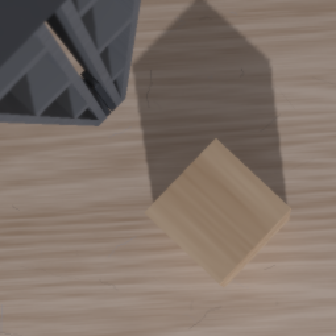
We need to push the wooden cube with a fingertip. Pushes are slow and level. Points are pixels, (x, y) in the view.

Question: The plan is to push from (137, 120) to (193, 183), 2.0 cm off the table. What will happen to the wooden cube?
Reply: It slides along with almost no turn.
